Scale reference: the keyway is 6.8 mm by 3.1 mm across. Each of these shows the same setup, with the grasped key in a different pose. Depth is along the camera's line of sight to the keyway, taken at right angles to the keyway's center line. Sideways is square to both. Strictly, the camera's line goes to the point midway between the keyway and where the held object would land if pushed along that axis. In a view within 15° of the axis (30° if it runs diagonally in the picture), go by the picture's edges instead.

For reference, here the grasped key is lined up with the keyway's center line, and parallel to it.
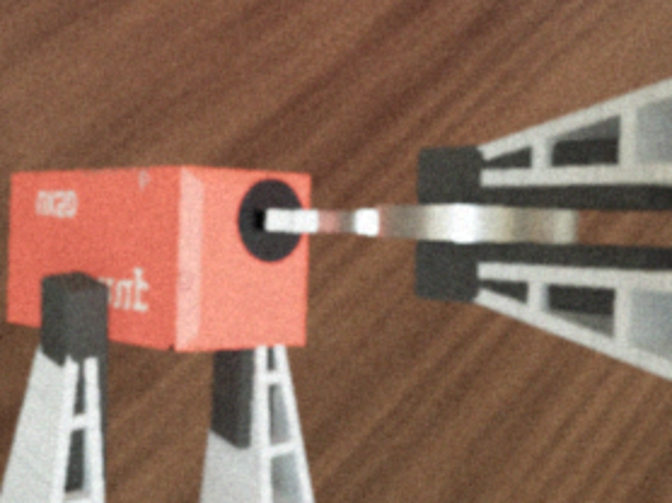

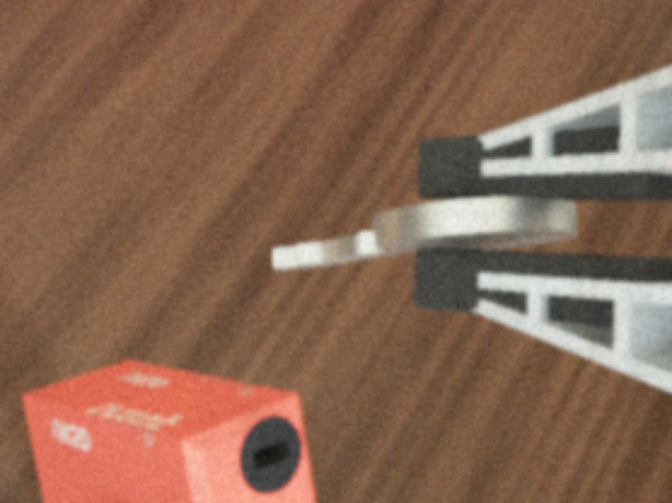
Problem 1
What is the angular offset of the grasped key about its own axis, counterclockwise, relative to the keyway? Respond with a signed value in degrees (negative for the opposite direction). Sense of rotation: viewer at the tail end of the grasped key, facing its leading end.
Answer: -14
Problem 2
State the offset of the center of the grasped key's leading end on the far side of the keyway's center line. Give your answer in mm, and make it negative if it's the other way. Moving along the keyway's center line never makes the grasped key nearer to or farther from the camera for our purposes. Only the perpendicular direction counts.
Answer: -13.8
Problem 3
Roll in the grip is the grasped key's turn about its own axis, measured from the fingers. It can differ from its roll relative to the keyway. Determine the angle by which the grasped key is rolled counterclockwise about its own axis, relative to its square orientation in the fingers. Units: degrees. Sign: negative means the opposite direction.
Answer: 0
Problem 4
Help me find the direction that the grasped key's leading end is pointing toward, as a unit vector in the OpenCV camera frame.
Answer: [-0.63, 0.12, 0.76]
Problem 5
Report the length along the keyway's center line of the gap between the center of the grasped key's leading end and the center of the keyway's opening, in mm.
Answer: 11.3 mm

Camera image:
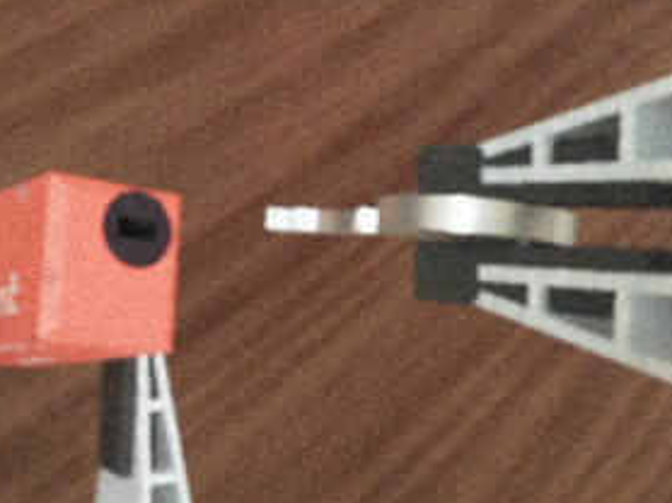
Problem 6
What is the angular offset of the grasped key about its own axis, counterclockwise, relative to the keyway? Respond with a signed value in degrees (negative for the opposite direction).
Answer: 2
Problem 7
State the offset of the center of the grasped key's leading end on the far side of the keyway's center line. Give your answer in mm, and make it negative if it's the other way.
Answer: 7.6
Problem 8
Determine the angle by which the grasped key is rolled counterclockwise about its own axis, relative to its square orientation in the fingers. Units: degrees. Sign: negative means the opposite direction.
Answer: -5
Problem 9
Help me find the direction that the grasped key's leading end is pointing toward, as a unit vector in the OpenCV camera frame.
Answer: [-0.66, -0.02, 0.75]
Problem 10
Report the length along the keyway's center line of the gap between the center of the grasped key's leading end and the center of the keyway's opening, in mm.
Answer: 23.9 mm

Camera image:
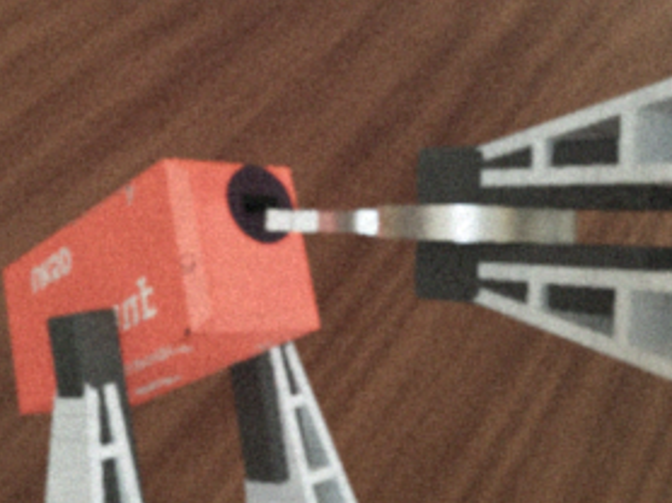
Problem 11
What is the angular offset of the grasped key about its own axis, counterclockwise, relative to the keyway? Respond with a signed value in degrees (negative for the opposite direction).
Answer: 0
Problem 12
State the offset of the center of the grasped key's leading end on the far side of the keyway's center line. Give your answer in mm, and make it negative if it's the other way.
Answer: -2.0
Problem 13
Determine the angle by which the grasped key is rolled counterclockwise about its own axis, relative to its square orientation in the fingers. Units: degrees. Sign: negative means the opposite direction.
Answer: 0
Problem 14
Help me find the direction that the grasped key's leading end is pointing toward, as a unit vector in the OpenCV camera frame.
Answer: [-0.66, -0.02, 0.75]
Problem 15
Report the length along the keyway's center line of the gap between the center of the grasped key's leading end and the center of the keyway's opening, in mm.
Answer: 2.6 mm
